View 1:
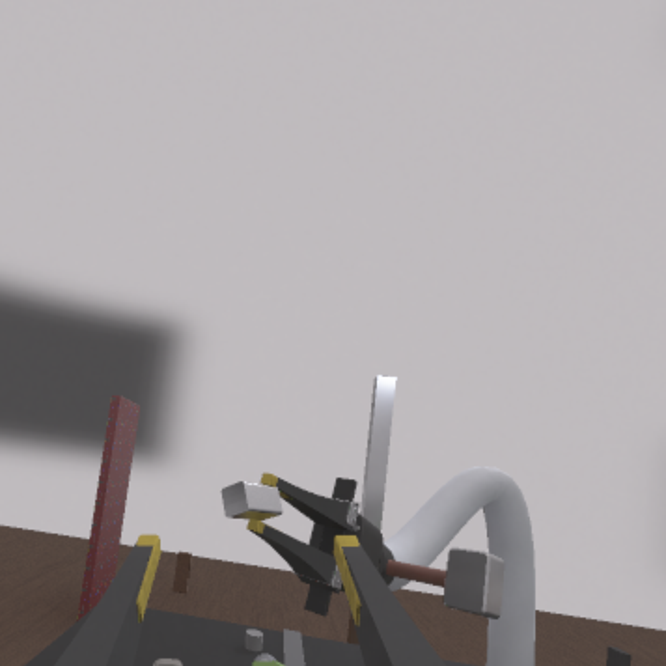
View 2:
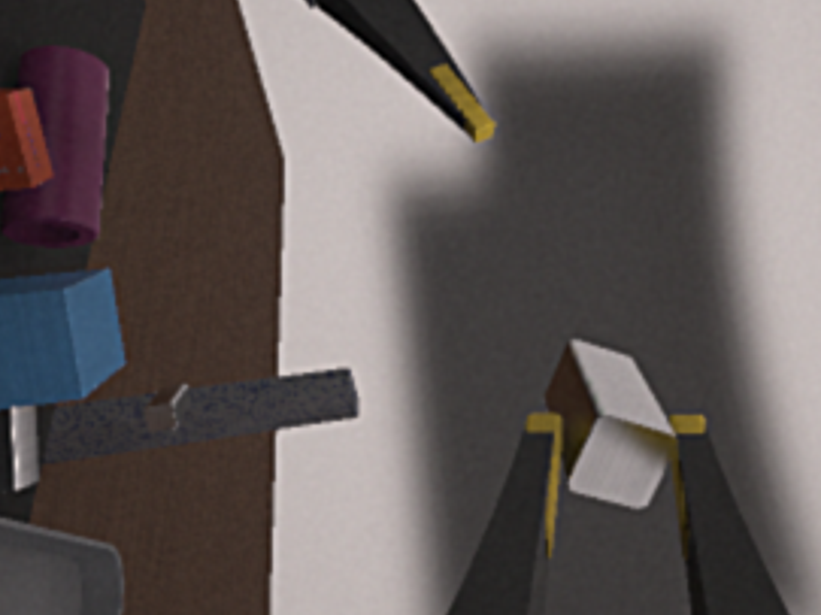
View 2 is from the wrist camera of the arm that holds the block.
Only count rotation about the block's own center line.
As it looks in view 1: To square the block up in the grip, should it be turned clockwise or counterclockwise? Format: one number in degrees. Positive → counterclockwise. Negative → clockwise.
-24.7
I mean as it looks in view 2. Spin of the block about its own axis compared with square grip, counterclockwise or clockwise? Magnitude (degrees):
clockwise, 24.7 degrees
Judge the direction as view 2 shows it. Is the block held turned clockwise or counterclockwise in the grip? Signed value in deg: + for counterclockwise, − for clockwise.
-24.7
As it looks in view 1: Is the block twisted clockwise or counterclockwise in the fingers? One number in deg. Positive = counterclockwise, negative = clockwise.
+24.7
